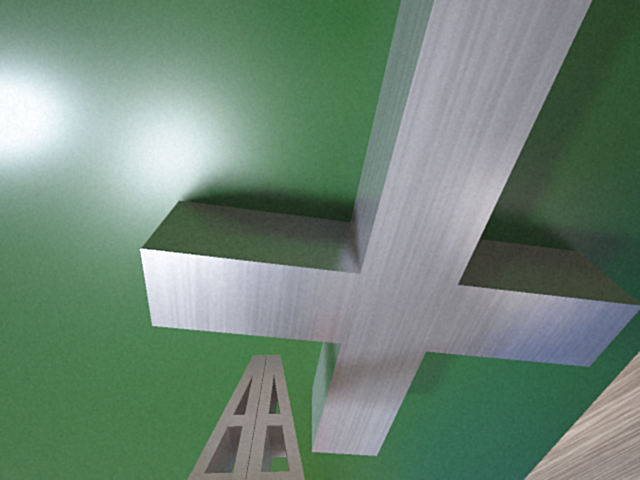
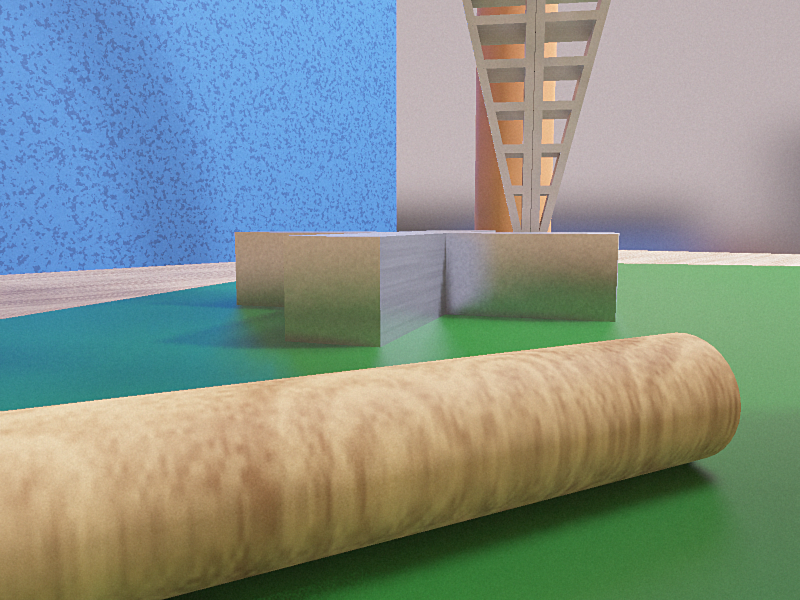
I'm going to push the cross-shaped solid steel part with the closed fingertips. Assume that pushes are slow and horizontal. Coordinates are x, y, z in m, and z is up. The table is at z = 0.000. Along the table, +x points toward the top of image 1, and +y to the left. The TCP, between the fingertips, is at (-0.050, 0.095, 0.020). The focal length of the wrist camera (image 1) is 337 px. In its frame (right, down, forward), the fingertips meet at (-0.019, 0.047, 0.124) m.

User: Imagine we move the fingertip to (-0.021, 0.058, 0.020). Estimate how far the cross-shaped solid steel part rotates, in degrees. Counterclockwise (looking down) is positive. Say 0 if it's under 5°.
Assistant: 0

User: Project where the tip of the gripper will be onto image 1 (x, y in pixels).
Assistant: (375, 306)

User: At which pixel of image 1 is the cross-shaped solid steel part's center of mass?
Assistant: (387, 284)
